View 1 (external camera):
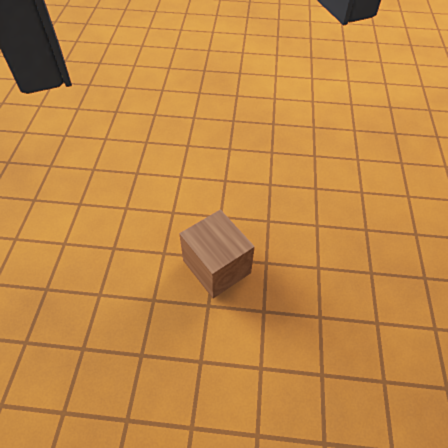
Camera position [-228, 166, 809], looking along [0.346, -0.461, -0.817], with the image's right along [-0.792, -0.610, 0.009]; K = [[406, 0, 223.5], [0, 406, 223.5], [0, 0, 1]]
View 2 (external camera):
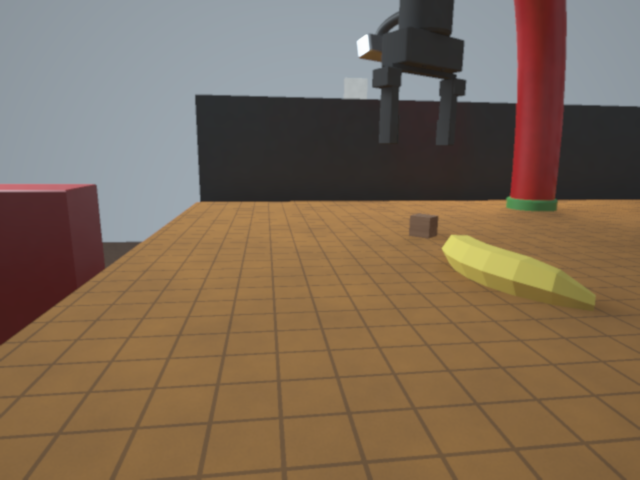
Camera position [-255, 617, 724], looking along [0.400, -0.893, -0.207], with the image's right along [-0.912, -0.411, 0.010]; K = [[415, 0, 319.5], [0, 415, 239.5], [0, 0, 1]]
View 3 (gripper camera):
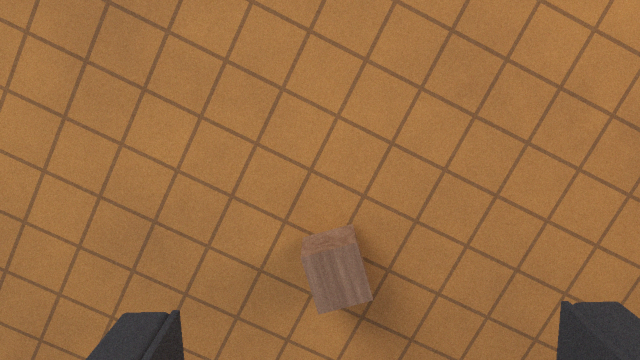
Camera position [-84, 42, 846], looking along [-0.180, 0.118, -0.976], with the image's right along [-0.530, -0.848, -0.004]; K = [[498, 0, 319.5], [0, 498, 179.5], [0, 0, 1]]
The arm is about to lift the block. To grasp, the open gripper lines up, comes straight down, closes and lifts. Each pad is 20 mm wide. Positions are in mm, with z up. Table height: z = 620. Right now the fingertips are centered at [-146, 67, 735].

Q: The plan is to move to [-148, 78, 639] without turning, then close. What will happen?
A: It's held firmly, and lifts cleanly.

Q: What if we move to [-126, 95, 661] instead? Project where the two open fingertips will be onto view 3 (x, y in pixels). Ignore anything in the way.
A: [148, 240] and [382, 235]
